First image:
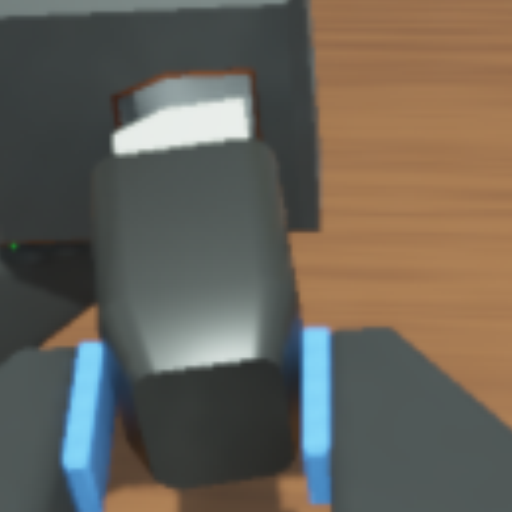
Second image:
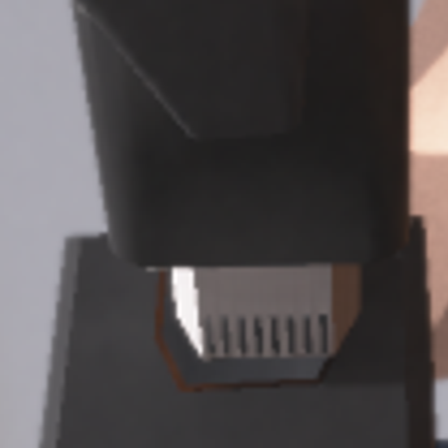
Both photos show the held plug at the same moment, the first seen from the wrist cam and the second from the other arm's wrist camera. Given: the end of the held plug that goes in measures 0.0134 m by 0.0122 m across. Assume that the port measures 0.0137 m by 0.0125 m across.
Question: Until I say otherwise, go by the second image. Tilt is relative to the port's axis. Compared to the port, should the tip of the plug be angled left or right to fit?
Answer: Right.
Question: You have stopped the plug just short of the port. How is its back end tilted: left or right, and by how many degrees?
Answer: Right, 4.8°
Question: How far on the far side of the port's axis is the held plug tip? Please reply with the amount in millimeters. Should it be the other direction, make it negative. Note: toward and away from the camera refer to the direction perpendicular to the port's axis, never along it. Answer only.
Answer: -0.6
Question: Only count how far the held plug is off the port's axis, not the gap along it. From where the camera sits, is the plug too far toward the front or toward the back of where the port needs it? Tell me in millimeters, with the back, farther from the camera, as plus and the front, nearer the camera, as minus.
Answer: -0.6 mm
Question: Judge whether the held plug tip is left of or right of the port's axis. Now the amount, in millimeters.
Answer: 1.4 mm right
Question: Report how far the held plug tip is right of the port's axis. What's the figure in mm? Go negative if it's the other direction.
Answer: 1.4
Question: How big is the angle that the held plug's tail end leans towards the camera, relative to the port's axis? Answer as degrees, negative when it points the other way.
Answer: -6.0
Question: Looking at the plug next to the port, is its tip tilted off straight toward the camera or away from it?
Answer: Its tip is tilted off toward the camera.
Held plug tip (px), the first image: [186, 163]
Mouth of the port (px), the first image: [190, 139]
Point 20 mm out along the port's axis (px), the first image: [177, 273]
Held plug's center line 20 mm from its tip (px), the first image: [202, 308]
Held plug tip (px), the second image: [269, 304]
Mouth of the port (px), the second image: [253, 319]
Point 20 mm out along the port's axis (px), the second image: [211, 105]
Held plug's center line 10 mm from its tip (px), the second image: [260, 191]
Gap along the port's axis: 1.8 mm
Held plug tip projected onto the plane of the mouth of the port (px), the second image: [272, 321]
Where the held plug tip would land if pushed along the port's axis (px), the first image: [187, 152]
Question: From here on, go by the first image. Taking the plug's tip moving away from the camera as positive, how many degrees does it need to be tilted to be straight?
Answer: 2.4°
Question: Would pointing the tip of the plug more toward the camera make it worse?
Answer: Yes
